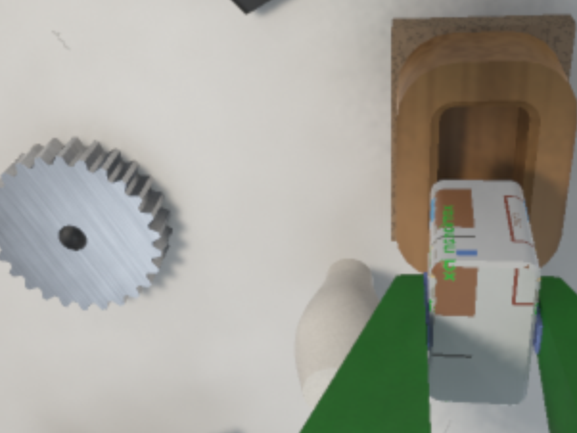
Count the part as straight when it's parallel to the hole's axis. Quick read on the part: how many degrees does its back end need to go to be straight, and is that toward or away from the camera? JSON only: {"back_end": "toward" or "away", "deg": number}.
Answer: {"back_end": "away", "deg": 2}
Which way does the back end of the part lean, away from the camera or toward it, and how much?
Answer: Toward the camera, 2 degrees.
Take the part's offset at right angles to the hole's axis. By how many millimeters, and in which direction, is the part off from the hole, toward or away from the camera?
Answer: 7.0 mm away from the camera
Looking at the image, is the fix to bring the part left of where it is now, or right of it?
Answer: The fix is to bring it right.
